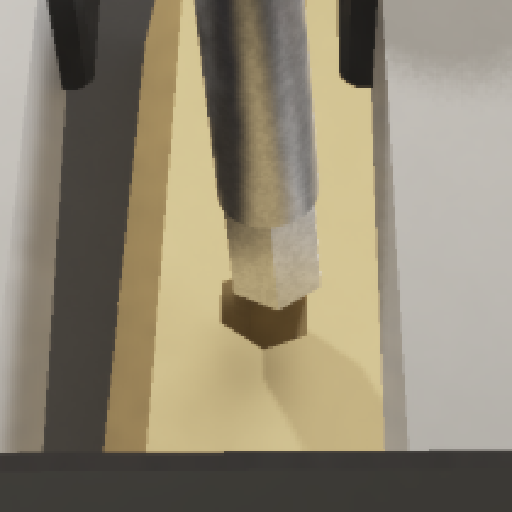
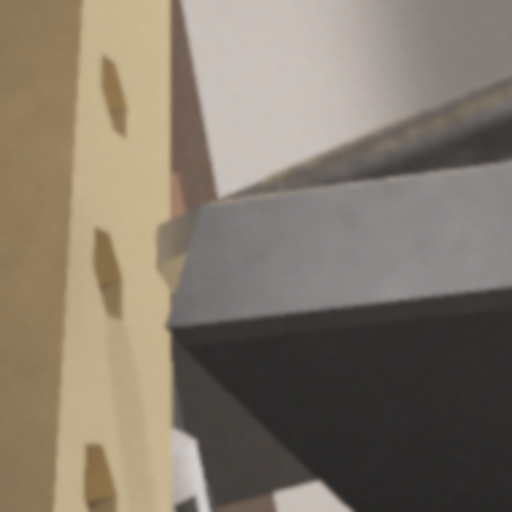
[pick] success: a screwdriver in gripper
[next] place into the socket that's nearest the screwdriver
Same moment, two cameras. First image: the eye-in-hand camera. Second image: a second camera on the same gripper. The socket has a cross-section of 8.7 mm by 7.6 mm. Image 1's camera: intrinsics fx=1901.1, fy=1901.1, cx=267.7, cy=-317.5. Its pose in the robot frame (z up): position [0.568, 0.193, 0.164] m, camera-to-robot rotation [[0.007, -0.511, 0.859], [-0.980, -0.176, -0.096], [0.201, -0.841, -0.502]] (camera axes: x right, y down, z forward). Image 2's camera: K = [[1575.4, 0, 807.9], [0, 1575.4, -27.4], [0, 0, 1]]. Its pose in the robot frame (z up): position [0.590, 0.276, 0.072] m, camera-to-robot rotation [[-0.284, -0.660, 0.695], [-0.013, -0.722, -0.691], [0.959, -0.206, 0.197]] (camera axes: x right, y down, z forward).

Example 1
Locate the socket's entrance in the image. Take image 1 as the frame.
(264, 308)

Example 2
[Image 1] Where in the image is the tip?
(276, 274)

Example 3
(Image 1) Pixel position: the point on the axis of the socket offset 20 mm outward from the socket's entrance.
(313, 141)

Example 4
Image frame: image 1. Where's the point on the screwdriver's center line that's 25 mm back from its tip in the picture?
(254, 49)

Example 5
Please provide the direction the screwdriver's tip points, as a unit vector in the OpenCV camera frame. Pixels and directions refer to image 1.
[0.07, 0.86, 0.51]

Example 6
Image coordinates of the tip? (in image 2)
(177, 268)

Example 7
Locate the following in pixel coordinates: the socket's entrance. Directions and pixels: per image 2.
(108, 273)

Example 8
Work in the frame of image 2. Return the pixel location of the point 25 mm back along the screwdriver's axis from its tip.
(450, 151)

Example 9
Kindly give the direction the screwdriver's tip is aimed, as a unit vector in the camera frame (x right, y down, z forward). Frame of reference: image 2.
[-0.92, 0.39, 0.00]

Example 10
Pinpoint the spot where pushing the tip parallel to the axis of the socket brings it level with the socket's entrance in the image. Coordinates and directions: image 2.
(108, 284)

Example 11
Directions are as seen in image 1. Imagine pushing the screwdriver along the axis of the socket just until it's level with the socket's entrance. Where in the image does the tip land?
(263, 319)

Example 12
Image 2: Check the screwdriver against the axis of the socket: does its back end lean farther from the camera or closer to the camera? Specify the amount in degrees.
closer, 12.2 degrees

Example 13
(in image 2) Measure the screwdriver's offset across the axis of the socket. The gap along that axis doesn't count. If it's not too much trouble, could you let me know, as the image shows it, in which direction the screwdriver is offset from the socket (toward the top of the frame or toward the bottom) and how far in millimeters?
Toward the bottom of the frame, 1 mm

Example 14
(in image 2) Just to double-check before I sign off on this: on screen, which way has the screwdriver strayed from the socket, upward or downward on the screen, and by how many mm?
Downward, 1 mm

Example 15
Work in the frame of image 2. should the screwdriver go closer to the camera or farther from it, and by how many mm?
farther from the camera, 1 mm

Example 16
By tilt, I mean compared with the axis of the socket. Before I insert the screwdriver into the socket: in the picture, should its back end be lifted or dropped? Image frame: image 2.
Dropped

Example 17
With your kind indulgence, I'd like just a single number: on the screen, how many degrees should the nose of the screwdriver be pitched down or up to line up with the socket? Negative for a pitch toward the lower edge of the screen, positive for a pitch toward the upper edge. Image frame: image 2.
+10.0°

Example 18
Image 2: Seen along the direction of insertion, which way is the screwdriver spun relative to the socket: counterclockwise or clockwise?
It's spun counterclockwise.

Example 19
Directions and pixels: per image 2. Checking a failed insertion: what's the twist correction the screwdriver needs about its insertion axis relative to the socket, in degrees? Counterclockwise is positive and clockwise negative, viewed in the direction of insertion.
-2.6°
